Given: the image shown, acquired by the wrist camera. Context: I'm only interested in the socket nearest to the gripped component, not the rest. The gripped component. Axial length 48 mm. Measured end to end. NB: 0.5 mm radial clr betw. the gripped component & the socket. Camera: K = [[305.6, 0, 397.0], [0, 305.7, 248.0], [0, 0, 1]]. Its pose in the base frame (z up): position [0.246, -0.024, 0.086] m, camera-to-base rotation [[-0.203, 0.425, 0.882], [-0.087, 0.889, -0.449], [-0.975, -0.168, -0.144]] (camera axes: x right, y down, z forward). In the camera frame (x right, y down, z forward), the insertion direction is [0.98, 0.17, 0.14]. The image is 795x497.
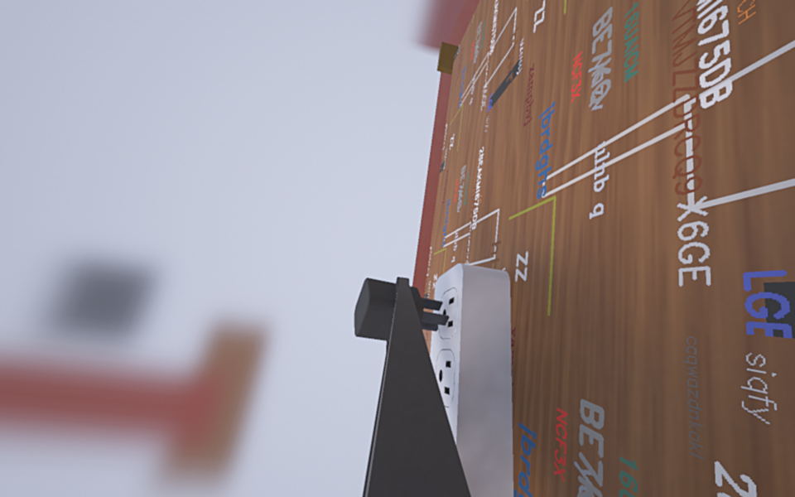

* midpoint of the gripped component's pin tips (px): (440, 320)
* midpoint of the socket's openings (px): (447, 313)
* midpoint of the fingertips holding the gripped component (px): (397, 306)
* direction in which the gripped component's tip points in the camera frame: [0.93, 0.22, 0.28]
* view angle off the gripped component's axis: 63 degrees
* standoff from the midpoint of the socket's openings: 1.7 mm
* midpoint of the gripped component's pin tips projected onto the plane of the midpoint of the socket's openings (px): (443, 320)
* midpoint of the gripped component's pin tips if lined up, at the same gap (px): (444, 313)
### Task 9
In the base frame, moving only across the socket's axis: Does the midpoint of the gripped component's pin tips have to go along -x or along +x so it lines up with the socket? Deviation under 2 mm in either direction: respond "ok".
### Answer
-x
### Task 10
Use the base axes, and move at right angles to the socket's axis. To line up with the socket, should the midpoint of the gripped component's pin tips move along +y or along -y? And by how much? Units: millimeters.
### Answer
-y, 2.6 mm
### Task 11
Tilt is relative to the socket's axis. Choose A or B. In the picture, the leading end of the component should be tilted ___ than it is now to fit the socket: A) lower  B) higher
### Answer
B
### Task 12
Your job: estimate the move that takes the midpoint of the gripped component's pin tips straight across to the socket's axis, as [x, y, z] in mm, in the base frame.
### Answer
[-6.7, -2.6, 0.0]
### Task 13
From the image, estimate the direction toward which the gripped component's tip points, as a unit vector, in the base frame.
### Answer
[0.15, -0.01, -0.99]
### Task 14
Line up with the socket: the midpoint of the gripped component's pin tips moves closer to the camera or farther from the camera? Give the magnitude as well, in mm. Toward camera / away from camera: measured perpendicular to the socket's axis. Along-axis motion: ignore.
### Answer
closer, 5.8 mm
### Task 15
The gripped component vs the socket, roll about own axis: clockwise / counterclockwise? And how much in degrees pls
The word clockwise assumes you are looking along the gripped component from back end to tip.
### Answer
counterclockwise, 44 degrees
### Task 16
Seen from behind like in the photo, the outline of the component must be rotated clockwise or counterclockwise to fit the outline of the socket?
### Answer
clockwise
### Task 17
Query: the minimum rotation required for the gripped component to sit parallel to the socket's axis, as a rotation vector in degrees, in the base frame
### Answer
[1, 9, 0]
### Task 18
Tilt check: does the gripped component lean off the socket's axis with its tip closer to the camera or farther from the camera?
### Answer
farther
